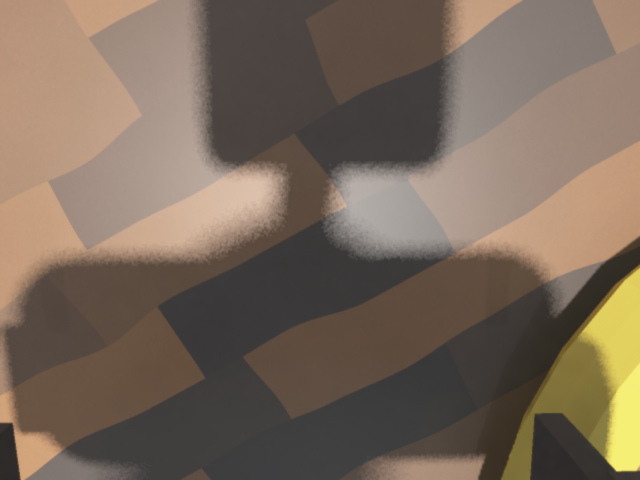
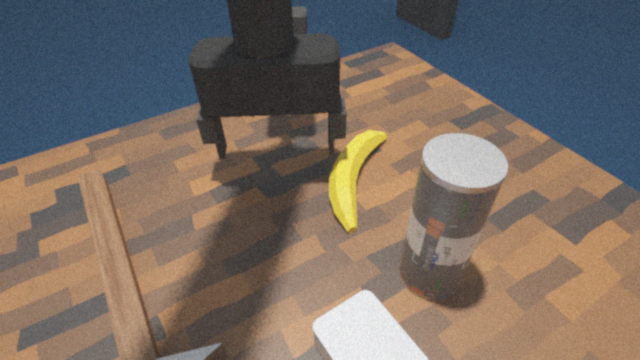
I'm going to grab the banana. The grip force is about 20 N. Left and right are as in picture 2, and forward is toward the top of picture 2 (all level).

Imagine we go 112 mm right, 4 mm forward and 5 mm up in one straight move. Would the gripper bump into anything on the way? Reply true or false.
false
